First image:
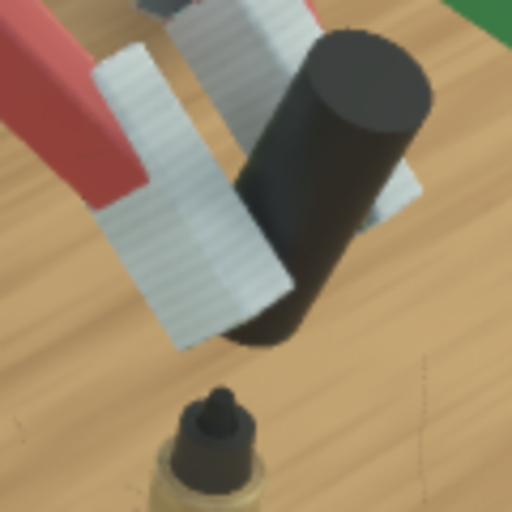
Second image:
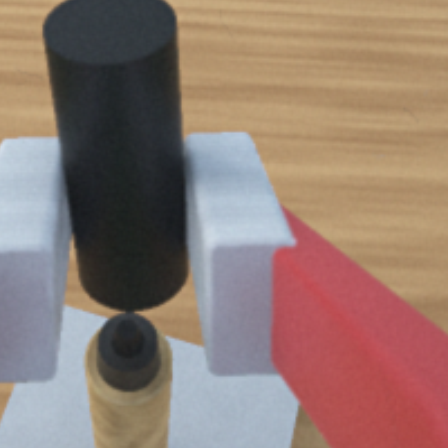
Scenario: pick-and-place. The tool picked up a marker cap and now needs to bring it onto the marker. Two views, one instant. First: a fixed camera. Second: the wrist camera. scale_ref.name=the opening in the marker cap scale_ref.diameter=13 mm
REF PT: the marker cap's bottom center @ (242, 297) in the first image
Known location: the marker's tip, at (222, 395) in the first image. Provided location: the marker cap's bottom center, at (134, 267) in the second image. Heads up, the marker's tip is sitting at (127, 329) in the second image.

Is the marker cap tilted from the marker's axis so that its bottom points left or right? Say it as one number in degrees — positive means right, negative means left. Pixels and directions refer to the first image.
-15
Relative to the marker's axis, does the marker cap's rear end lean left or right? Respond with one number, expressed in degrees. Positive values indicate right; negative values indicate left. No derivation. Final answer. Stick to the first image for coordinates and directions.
15
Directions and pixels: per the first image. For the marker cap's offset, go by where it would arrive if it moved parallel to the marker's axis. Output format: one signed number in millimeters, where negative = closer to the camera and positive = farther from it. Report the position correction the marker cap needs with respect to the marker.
1.9
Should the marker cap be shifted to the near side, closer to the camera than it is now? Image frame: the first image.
No
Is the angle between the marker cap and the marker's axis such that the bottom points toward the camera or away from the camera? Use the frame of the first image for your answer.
away
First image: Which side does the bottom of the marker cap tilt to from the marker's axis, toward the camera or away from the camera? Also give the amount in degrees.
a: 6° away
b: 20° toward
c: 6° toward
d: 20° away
a
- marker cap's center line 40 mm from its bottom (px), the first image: (355, 104)
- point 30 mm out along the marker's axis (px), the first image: (249, 228)
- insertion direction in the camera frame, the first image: [-0.07, 0.79, 0.61]
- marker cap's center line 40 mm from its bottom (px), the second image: (112, 54)
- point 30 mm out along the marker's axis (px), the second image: (124, 244)
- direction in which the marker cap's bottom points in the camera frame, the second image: [0.07, 0.82, 0.56]
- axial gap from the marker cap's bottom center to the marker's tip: 19.5 mm
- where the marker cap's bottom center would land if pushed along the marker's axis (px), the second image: (134, 320)
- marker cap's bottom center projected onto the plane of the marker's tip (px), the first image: (224, 405)
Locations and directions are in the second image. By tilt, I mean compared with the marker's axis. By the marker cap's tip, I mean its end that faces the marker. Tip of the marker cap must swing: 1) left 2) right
1
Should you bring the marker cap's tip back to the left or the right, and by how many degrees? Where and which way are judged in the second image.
The left, 3°
